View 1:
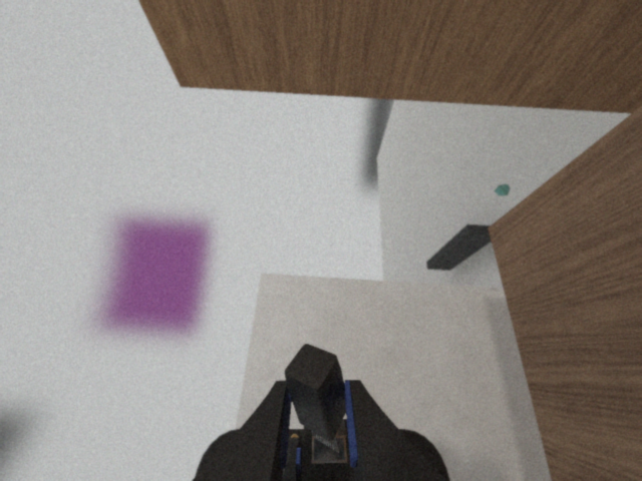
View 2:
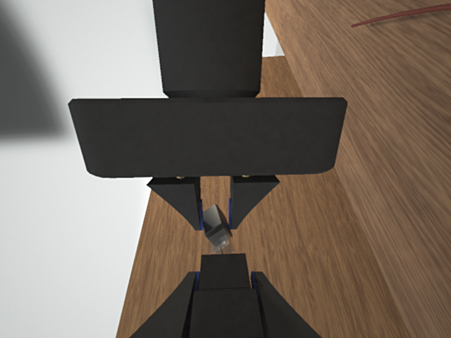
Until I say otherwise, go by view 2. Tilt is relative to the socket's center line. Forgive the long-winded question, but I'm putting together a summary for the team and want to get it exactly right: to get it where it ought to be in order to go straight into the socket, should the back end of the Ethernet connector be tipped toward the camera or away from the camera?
Toward
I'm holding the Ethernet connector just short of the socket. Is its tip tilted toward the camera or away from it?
Toward the camera.
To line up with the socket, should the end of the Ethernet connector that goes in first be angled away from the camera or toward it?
away
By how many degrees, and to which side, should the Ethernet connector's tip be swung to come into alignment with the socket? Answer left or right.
10 degrees, left
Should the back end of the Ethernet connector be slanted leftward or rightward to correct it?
It should be slanted rightward.
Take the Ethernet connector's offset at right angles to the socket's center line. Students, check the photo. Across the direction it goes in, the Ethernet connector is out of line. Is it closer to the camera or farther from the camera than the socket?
Farther
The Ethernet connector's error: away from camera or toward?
Away from the camera.
